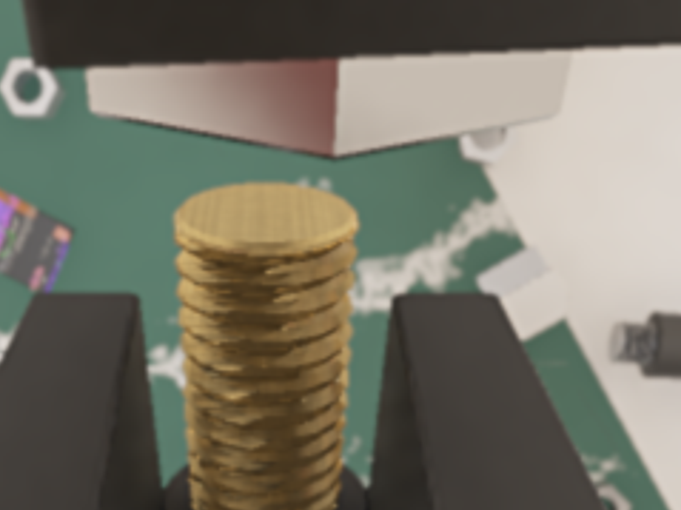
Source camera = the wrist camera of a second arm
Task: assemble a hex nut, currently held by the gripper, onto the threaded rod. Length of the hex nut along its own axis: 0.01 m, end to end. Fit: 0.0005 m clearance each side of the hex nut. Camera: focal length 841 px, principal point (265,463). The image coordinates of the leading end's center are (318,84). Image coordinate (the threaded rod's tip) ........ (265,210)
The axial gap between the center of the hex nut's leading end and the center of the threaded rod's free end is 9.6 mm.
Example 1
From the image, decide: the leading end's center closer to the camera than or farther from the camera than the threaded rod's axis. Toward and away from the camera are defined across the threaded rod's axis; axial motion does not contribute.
closer
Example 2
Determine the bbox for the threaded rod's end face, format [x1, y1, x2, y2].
[174, 182, 356, 243]
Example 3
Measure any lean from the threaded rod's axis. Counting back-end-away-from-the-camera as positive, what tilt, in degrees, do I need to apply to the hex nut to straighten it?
2 degrees
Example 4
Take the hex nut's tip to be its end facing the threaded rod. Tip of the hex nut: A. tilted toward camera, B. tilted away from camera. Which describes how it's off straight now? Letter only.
B
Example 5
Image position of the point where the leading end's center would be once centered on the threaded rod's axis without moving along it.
(265,42)
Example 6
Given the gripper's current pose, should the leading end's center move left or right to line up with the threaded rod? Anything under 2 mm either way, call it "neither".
left
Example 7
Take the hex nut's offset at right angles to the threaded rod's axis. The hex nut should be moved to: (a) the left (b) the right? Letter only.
a
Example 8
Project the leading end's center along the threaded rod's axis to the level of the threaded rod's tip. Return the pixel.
(312,279)
